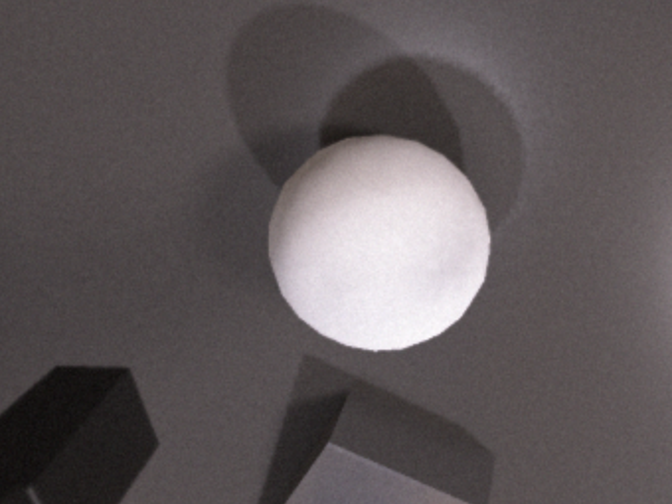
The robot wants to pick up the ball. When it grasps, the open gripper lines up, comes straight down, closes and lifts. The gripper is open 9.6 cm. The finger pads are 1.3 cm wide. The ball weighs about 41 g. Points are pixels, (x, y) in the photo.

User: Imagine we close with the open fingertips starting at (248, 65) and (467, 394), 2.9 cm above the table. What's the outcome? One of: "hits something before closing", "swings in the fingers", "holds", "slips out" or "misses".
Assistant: holds
